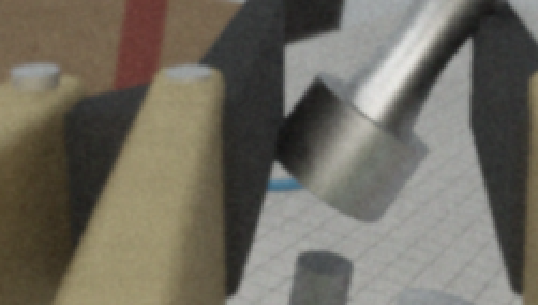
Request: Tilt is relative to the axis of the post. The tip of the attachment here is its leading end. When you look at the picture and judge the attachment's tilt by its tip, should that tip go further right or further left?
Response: The tip should go further right.
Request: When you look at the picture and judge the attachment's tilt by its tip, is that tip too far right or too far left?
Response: The tip is too far left.
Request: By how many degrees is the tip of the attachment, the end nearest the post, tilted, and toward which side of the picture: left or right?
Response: 25° to the left
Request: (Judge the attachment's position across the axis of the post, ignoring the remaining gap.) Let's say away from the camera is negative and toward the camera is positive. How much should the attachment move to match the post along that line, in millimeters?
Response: +13 mm
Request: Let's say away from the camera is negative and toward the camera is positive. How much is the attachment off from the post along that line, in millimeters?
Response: -13 mm
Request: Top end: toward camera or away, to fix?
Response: toward
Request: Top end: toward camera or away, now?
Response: away
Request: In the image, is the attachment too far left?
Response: Yes
